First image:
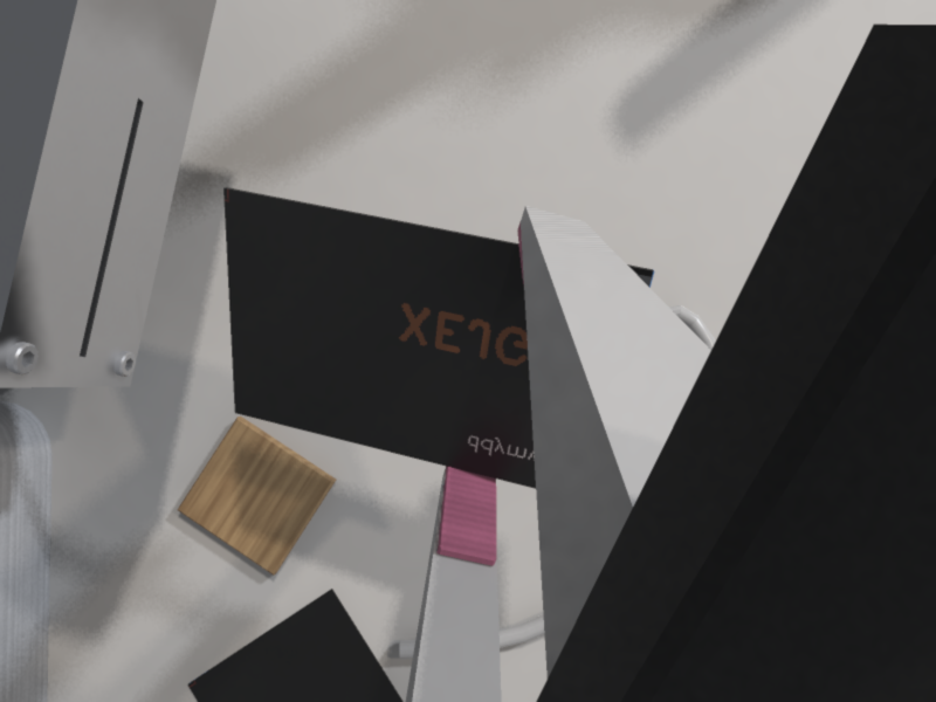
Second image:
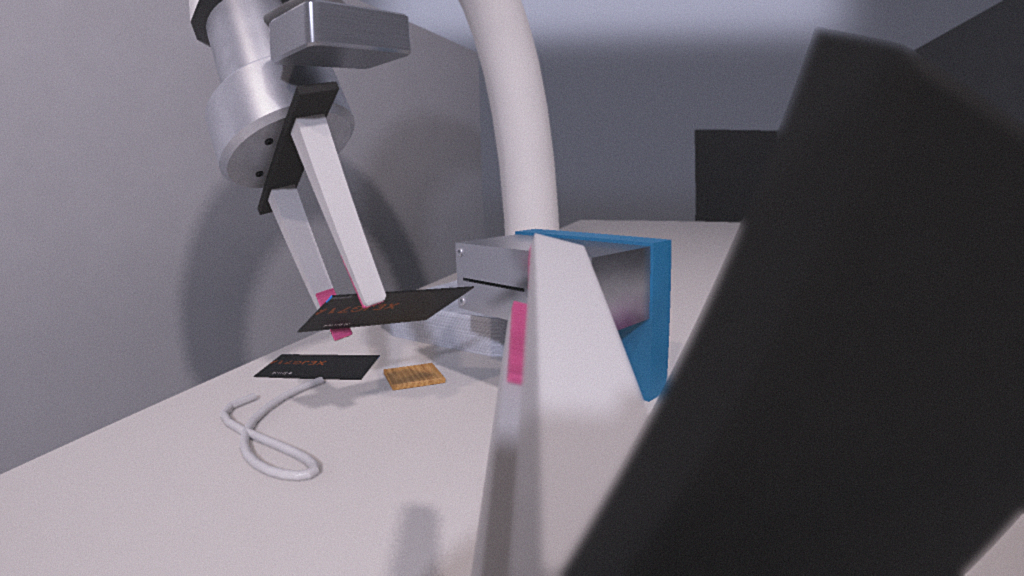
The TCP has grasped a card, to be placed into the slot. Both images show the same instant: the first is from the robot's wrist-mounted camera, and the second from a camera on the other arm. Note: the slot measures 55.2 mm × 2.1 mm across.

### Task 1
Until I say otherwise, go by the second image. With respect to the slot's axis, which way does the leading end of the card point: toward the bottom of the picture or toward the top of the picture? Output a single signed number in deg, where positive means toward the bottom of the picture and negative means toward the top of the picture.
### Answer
6
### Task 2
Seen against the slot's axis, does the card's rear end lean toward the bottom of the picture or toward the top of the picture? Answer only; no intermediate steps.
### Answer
up
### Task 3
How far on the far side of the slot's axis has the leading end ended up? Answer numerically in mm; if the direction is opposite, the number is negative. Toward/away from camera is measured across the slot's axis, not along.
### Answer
13.8
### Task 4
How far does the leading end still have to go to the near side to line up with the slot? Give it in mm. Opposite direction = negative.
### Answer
13.8
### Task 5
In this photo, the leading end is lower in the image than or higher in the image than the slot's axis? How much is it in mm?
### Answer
6.1 mm lower
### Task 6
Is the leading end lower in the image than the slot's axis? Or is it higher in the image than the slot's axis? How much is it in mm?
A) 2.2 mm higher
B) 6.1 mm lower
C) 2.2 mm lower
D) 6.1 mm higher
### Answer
B
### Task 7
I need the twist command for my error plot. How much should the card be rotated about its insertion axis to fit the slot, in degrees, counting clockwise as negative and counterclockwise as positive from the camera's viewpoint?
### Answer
-30°
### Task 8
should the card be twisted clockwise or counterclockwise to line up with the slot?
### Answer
clockwise
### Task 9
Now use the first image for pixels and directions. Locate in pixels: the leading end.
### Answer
[230, 309]
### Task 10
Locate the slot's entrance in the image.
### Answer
[111, 227]
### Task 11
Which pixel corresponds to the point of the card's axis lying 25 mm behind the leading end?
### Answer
[335, 333]
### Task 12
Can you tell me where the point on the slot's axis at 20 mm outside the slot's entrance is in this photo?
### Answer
[204, 245]
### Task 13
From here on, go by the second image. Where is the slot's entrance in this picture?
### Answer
[491, 284]
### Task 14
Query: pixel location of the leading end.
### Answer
[448, 304]
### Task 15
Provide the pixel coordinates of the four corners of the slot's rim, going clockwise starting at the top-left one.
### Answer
[463, 277], [523, 288], [524, 292], [463, 280]
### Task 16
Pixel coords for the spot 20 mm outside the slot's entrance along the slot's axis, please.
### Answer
[465, 289]
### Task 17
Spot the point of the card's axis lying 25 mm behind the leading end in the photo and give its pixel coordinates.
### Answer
[413, 307]
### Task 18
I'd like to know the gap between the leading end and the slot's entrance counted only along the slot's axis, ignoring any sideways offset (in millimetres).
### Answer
24.1
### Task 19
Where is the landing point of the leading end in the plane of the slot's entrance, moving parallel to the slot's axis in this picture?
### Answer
[479, 297]
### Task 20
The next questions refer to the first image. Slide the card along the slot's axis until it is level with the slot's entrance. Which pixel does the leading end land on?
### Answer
[125, 288]
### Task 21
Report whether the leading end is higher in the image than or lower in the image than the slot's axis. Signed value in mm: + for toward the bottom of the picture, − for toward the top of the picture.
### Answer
12.4
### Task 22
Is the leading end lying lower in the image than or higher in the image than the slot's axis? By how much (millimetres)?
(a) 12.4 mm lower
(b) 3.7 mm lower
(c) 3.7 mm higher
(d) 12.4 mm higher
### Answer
a
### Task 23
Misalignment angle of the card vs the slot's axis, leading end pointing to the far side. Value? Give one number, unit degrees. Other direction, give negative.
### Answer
6
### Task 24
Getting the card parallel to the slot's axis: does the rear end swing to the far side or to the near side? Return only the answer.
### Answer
far side
